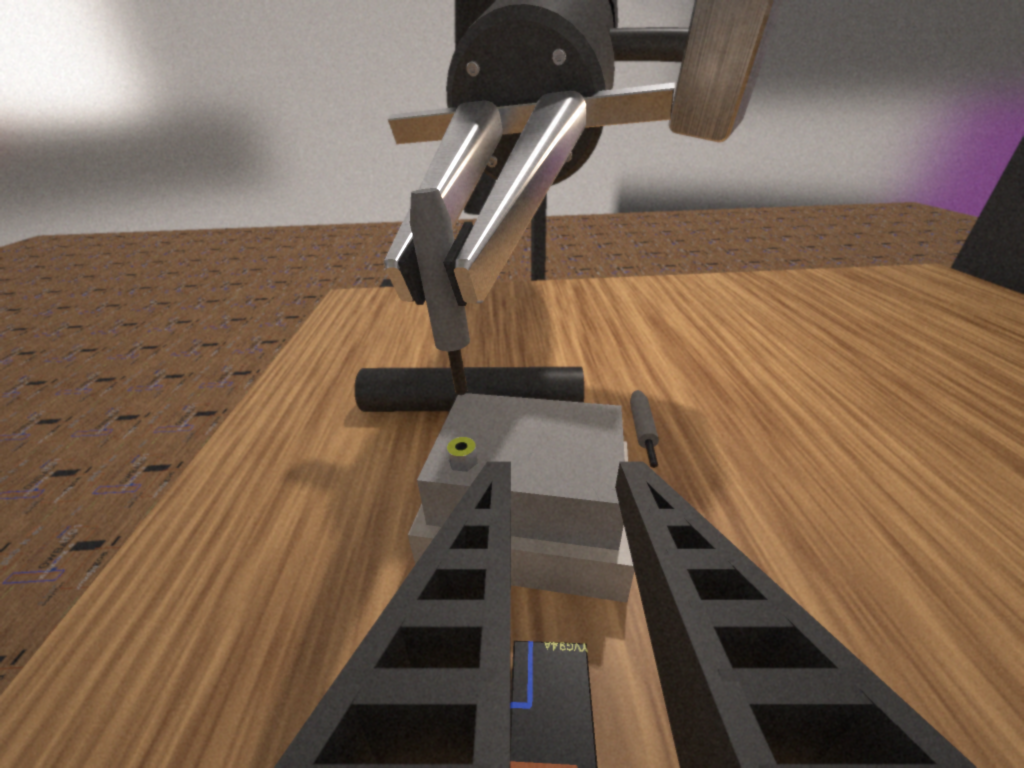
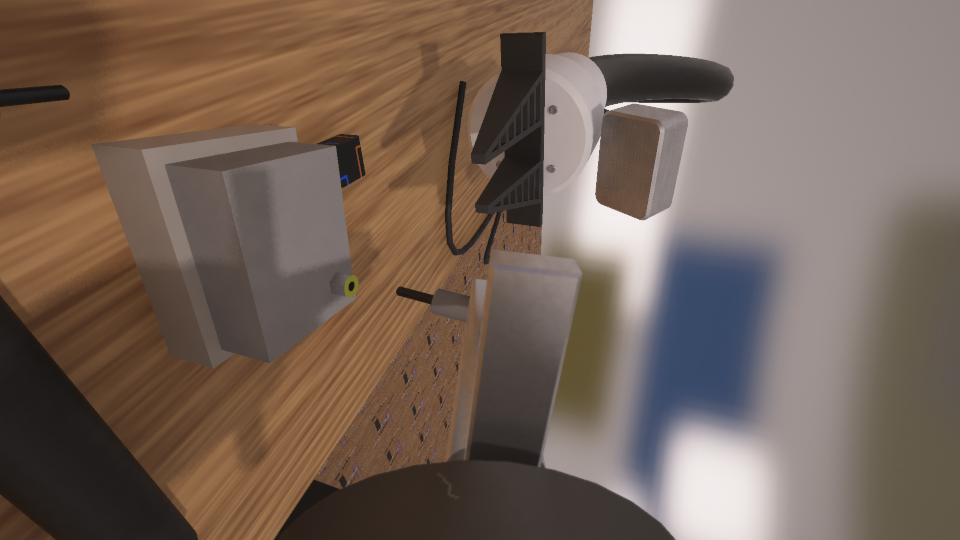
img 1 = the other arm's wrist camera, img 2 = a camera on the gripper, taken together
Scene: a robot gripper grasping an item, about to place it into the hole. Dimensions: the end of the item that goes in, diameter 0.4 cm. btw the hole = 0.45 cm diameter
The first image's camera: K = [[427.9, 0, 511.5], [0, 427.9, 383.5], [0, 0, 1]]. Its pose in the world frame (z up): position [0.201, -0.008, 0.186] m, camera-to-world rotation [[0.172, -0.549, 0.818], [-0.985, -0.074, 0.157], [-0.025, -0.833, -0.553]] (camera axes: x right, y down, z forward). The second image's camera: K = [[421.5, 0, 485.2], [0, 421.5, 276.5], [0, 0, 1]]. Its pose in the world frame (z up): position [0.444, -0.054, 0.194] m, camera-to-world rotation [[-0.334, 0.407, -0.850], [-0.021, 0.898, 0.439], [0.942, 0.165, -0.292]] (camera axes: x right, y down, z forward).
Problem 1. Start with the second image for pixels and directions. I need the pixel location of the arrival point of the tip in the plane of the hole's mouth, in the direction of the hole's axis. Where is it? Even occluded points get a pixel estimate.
(350, 281)

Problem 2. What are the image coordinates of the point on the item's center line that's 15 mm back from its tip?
(430, 299)

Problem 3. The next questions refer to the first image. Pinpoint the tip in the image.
(461, 392)

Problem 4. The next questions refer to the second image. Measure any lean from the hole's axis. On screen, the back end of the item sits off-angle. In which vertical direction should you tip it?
Up

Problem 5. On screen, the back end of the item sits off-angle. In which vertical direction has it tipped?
Down

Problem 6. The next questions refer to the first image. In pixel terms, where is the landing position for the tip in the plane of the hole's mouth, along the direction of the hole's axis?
(467, 447)

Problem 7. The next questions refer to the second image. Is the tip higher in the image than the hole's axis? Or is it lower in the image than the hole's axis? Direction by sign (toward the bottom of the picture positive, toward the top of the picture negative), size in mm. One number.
-2.1

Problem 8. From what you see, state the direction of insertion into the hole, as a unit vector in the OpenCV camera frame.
[-0.94, -0.16, 0.29]

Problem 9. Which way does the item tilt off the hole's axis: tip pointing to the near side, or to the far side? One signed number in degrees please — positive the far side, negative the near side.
-1.7

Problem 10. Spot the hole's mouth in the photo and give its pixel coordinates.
(351, 286)

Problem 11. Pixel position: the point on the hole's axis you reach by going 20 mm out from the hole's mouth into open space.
(391, 294)

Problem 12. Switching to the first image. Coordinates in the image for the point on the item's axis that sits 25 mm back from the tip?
(448, 321)

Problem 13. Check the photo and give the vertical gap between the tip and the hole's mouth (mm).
23.1

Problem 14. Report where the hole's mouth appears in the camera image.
(461, 446)

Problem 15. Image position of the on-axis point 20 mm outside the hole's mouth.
(455, 400)

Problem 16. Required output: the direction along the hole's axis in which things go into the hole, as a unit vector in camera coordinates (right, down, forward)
[0.03, 0.83, 0.55]

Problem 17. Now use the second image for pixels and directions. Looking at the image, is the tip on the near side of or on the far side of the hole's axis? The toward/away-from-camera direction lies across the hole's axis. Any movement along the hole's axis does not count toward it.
near side

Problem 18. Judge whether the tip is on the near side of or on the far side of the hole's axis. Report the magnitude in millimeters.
1.2 mm to the near side

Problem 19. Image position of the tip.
(397, 290)
